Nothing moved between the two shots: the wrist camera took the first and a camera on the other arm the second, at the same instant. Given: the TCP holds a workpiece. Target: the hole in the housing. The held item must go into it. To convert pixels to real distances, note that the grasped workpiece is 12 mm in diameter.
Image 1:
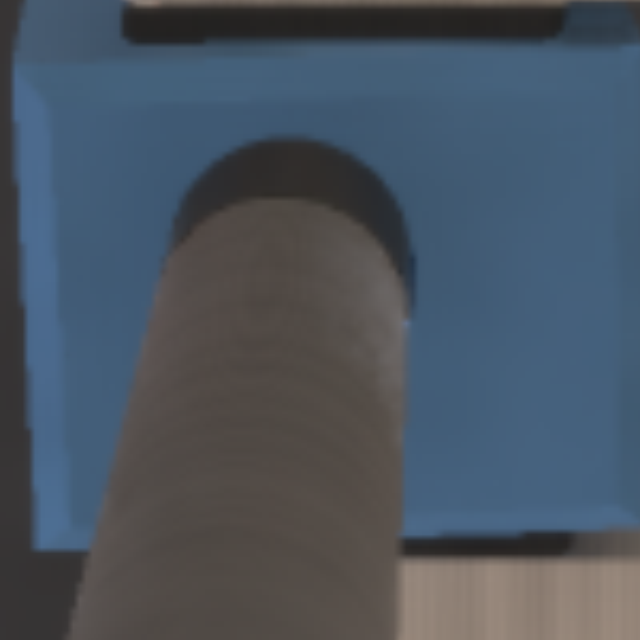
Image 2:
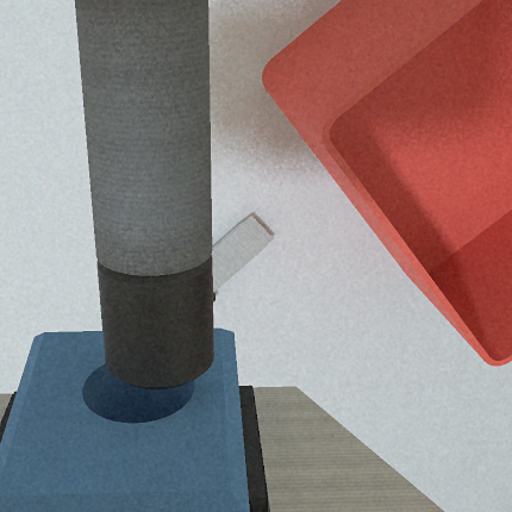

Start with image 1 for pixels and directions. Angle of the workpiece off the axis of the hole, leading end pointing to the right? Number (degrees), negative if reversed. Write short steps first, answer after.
Leading end at [290, 249]
50 mm back along its center line: [246, 564]
If it were straight, that would be at [317, 563]
The difference has a component of 71.7 px to the left
At about 25.79 px/mm, that's 71.7 / 25.79 = 2.8 mm
Its back end leans asin(2.8 / 50) = 3° that way, so its leading end points to the right
Answer: 3
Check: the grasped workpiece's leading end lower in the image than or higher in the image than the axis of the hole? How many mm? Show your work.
Leading end at [290, 249], hole at [293, 284]
Gap along the axis ≈ 2.9 mm
Pushed straight in, it lands at [289, 235]
Its miss has a component of 48.5 px toward the top of the picture
Scale that way ≈ 19.12 px/mm
Offset = 48.5 / 19.12 = 2.5 mm
Answer: Higher, 2.5 mm
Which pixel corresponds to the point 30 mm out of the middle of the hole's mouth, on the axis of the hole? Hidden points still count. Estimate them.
[308, 455]
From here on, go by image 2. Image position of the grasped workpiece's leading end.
[160, 364]
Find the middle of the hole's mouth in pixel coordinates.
[138, 387]
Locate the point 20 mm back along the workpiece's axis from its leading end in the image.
[151, 194]
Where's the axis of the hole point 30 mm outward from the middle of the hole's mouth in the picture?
[120, 129]
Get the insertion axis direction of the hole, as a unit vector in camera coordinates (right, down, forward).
[0.02, 0.88, 0.48]
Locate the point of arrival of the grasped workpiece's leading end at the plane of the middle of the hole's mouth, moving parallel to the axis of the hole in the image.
[161, 385]
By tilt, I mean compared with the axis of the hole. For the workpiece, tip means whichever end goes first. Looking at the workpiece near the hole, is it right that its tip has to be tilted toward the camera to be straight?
No
